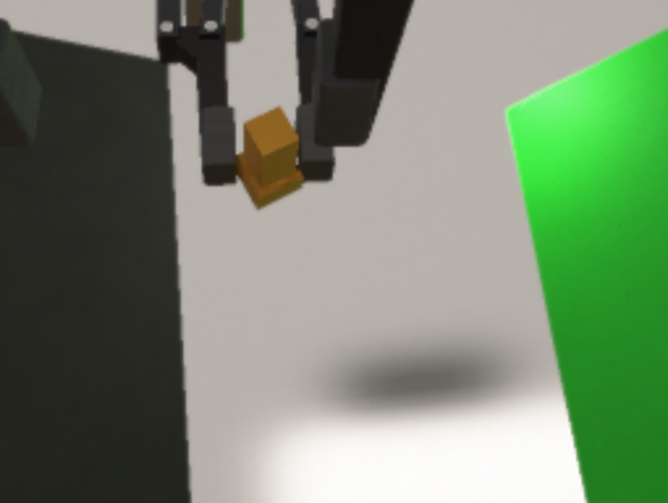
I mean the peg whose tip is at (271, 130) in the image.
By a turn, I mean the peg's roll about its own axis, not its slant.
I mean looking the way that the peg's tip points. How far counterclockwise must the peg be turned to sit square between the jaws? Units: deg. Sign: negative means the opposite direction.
+25
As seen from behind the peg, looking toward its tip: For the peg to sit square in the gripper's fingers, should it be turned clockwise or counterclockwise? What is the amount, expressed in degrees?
25° counterclockwise
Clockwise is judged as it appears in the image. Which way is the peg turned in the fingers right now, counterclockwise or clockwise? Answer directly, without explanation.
Counterclockwise
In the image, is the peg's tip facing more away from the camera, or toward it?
Toward
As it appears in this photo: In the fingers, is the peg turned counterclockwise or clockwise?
Counterclockwise
